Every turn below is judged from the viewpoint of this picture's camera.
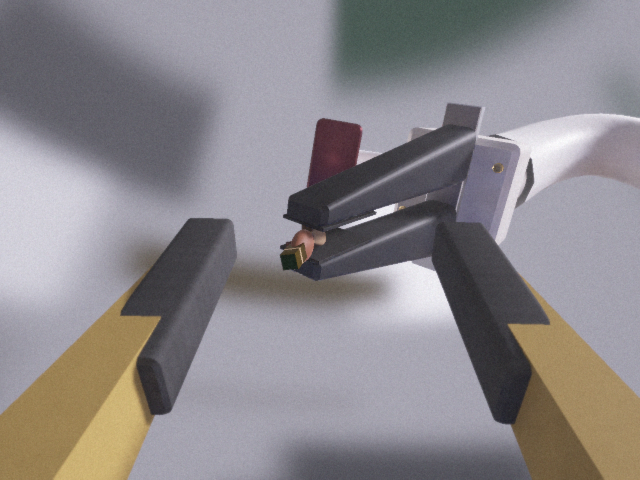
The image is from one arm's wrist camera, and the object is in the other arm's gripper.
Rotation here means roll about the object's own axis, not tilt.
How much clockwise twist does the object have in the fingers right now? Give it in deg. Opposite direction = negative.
-19
